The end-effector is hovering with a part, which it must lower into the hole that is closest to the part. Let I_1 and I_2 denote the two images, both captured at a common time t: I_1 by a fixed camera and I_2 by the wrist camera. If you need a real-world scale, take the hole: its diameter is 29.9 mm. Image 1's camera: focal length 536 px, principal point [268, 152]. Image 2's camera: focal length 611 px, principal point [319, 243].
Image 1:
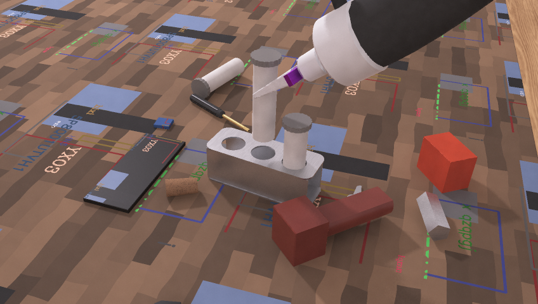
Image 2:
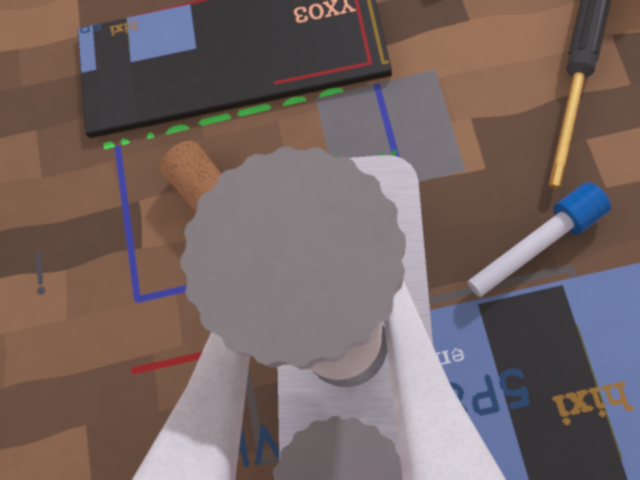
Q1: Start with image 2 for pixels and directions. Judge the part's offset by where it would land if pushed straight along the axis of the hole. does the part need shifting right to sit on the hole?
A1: yes
